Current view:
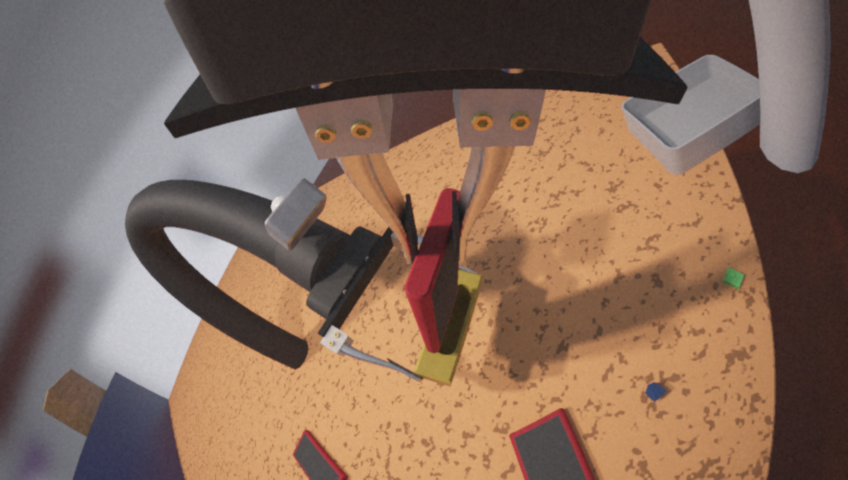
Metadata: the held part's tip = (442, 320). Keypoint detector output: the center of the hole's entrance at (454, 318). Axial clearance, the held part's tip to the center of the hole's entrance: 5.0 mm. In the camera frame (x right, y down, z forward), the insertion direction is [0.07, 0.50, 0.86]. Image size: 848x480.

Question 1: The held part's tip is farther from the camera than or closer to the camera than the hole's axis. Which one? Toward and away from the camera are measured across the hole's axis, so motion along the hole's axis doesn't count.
Closer
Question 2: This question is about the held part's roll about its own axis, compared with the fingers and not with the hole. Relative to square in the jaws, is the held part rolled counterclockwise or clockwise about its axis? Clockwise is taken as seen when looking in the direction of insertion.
Clockwise
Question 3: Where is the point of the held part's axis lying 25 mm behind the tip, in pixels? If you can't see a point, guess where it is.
(441, 309)
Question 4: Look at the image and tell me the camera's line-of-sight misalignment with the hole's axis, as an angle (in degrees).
16
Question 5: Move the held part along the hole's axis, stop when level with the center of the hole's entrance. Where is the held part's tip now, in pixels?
(442, 321)
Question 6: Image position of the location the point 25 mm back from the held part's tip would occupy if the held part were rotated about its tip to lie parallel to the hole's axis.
(441, 309)
